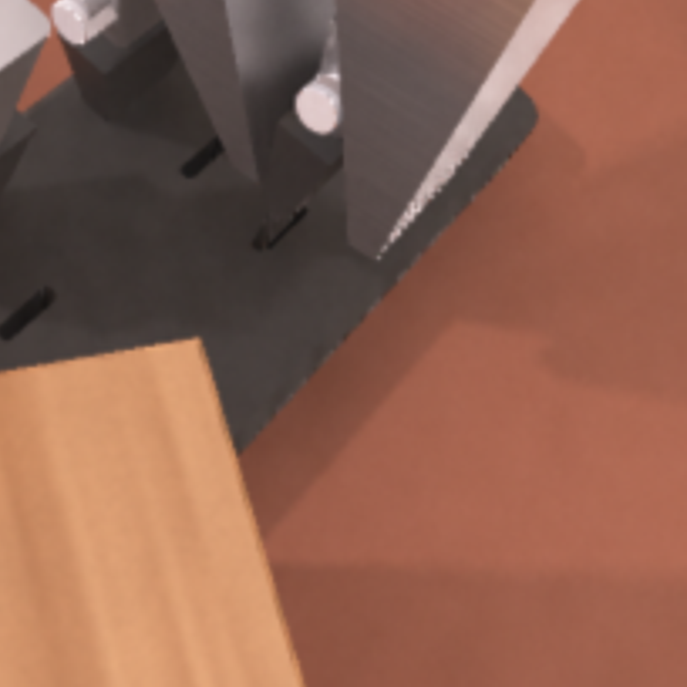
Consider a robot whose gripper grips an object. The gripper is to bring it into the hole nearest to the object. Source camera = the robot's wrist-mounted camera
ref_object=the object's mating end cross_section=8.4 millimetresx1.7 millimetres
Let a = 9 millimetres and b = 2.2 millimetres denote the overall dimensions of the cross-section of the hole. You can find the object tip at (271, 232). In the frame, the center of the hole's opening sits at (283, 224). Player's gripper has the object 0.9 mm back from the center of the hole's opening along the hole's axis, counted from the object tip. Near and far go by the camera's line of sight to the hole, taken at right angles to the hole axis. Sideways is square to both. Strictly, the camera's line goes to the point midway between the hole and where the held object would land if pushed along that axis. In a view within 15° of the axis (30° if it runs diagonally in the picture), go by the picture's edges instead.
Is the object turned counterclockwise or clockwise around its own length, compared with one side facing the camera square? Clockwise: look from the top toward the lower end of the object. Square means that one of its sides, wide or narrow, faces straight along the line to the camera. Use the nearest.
clockwise
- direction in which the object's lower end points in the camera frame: [-0.43, 0.43, 0.79]
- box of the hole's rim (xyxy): [258, 201, 307, 248]
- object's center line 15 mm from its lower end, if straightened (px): (301, 172)
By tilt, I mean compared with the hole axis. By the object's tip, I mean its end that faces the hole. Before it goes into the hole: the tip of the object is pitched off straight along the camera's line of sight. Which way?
Toward the lens
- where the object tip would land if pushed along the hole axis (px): (269, 235)
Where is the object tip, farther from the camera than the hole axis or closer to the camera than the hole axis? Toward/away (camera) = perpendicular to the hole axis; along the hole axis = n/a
closer
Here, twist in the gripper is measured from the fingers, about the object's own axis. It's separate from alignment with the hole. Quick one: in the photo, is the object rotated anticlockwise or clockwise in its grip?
It's rotated anticlockwise in its grip.
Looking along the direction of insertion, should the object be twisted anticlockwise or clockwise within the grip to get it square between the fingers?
clockwise
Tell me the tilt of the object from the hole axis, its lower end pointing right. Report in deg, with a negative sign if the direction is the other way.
-3
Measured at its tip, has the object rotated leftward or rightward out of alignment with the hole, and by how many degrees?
Leftward, 3°
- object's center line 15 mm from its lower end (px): (315, 161)
